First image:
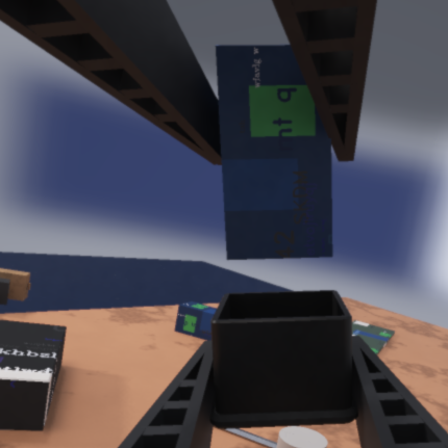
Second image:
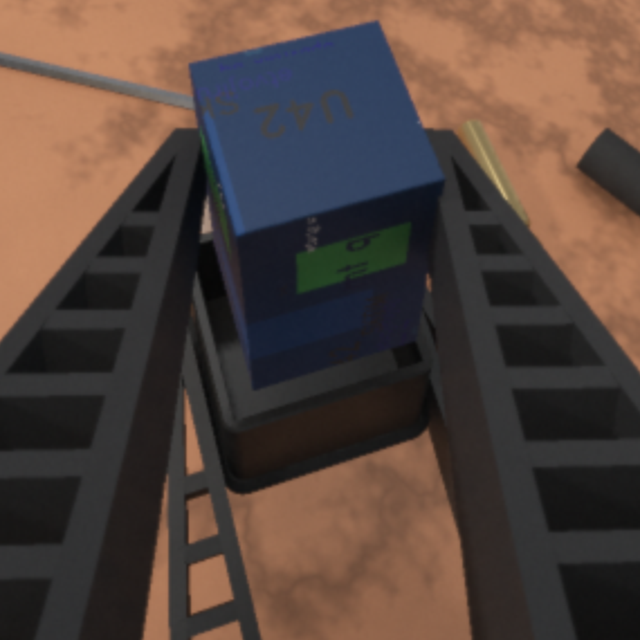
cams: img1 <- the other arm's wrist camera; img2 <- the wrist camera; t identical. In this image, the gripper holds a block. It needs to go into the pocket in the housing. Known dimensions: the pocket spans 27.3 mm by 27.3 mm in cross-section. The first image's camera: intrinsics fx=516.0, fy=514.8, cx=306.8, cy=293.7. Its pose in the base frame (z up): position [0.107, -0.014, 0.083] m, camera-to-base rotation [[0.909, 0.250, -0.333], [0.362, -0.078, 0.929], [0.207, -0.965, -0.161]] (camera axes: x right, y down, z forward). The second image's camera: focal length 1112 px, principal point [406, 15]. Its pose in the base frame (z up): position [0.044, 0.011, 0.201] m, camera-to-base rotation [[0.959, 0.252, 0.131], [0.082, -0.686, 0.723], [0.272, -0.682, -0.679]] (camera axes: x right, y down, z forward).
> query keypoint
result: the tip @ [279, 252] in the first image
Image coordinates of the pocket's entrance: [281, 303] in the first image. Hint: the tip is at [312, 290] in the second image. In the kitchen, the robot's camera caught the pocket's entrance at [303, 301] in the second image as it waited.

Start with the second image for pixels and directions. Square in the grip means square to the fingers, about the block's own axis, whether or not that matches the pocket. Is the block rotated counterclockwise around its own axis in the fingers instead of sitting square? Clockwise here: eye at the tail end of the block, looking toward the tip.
yes
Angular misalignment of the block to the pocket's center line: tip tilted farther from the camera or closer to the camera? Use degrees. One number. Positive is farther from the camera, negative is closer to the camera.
0
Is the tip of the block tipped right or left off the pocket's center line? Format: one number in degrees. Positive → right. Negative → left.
0
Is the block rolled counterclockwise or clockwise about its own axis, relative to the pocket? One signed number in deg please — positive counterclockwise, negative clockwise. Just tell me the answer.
0
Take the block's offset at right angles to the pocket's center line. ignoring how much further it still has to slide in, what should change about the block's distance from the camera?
make it farther
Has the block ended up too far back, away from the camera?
No
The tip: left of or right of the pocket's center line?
right
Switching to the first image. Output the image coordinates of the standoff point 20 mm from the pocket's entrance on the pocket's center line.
[278, 219]
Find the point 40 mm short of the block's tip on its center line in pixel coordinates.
[273, 63]
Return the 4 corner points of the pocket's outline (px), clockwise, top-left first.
[229, 293], [332, 290], [345, 315], [217, 319]
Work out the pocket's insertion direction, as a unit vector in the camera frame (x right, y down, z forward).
[0.02, 0.98, 0.20]
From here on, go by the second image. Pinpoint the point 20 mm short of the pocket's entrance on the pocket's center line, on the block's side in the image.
[302, 235]
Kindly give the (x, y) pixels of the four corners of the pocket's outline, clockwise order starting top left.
[189, 245], [364, 198], [423, 361], [233, 421]
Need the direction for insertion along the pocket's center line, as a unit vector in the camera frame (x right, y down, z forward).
[-0.07, 0.63, 0.77]
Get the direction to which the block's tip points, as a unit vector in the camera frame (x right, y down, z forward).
[-0.07, 0.63, 0.77]
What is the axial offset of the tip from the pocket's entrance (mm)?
13.0 mm
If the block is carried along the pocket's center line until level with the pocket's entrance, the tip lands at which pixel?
[312, 330]
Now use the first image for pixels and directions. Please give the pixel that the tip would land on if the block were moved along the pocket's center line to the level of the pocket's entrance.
[281, 307]
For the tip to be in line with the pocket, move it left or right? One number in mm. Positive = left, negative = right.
0.0
